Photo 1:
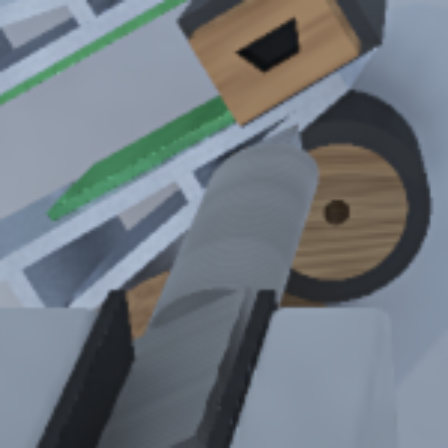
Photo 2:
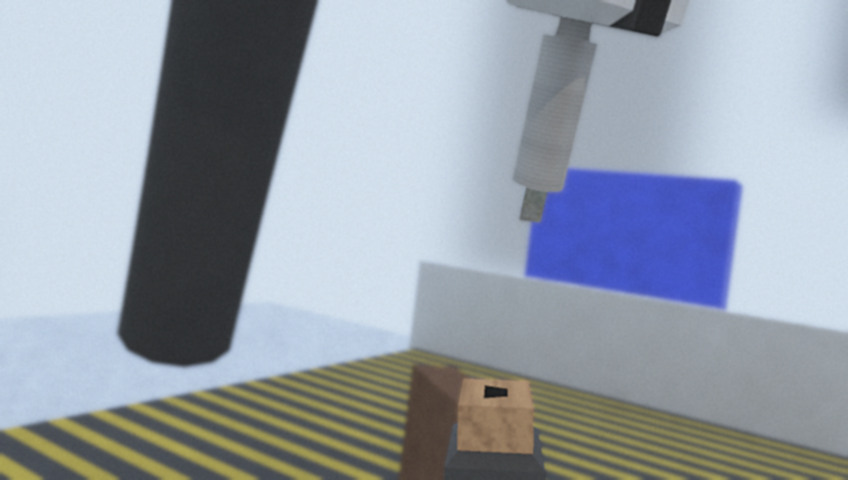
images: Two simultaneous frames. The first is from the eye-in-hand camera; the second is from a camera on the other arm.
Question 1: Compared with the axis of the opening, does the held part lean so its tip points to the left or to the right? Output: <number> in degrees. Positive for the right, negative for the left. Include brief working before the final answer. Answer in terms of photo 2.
Tip at [529, 217]
20 mm back along its center line: [565, 61]
If it were straight, that would be at [532, 62]
The difference has a component of 31.1 px to the right
At about 8.11 px/mm, that's 31.1 / 8.11 = 3.8 mm
Its back end leans asin(3.8 / 20) = 11° that way, so its tip points to the left
Answer: -11

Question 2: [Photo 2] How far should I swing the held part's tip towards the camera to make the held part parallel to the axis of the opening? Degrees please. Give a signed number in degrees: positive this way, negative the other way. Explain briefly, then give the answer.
If it were straight, the held part would be seen about 89° from end-on
It's seen about 75° from end-on
Its back end leans 89 - 75 = 14° nearer to the camera, so its tip points further from the camera
Answer: 14

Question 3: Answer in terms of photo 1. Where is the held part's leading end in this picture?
[275, 151]

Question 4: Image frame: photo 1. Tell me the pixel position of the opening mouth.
[273, 48]

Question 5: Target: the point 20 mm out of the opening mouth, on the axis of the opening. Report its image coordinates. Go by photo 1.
[252, 99]

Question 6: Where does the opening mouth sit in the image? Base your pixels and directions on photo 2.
[495, 392]

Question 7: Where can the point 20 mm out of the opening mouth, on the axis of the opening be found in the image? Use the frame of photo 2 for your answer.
[498, 241]

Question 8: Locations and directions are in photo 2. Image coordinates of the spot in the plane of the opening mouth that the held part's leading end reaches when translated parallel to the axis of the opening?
[526, 393]

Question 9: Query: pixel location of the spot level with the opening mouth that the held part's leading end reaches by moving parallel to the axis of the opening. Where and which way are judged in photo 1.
[296, 85]
